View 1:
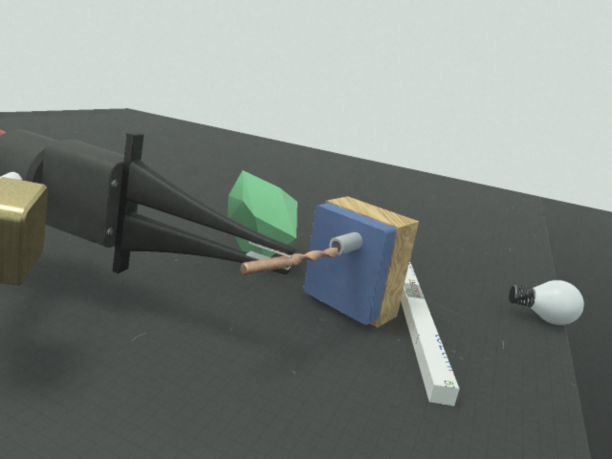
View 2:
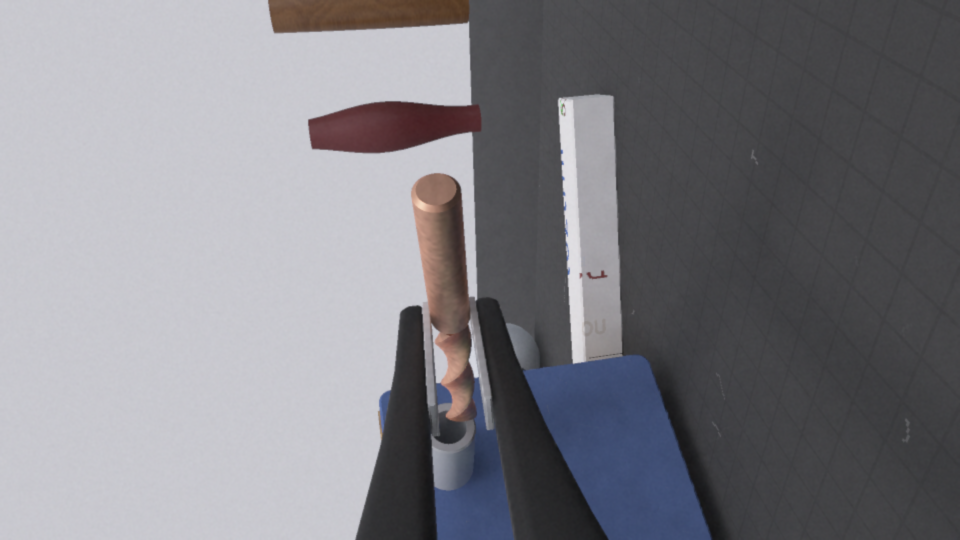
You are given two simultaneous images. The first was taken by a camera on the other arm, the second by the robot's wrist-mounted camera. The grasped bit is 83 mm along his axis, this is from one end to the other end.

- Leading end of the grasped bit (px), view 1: (335, 252)
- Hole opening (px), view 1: (336, 246)
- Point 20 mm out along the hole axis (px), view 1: (317, 252)
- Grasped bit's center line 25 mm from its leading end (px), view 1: (311, 256)
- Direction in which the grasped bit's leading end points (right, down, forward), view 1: [0.69, -0.08, 0.72]
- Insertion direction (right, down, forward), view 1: [0.66, -0.16, 0.73]
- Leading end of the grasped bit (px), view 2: (461, 415)
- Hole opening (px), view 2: (448, 427)
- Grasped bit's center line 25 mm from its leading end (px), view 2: (456, 367)
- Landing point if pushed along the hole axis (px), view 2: (461, 418)
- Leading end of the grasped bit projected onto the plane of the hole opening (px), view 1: (337, 251)
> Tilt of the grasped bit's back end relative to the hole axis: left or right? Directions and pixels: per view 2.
Left
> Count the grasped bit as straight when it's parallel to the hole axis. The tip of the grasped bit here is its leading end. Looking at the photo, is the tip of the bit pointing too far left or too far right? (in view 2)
It's pointing too far right.
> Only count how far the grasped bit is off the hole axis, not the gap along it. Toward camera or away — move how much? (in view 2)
2.2 mm toward the camera.
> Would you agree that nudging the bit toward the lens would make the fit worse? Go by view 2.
No
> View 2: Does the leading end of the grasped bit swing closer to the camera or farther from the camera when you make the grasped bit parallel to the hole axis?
Closer
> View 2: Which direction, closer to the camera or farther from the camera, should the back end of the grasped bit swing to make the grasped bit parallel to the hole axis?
Farther
